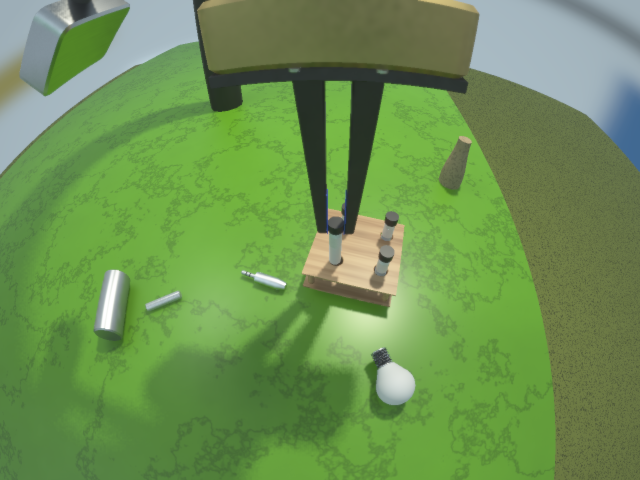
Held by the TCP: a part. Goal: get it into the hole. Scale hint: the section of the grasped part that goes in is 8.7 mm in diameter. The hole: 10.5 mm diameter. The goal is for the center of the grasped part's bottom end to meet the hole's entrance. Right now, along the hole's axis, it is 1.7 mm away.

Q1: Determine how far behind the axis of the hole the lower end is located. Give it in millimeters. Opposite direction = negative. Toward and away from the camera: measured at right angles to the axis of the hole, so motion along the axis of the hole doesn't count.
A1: -1.8

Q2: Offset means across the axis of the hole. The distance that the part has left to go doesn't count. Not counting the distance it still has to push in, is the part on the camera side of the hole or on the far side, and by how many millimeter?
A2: On the camera side, 1.8 mm.

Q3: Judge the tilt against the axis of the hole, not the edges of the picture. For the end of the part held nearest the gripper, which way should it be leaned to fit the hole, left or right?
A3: right

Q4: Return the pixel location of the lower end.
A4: (334, 260)

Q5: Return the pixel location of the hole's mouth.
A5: (336, 259)

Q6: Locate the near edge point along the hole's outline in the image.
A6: (335, 265)

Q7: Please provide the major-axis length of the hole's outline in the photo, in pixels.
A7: 14 px

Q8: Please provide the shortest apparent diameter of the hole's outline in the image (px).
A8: 11 px

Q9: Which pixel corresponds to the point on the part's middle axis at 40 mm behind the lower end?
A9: (335, 224)

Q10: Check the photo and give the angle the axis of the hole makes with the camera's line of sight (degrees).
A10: 35°

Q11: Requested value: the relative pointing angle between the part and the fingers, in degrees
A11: 0°

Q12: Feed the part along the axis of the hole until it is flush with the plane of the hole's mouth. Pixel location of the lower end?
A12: (334, 261)

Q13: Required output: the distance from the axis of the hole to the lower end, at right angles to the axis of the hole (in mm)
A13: 2.1 mm
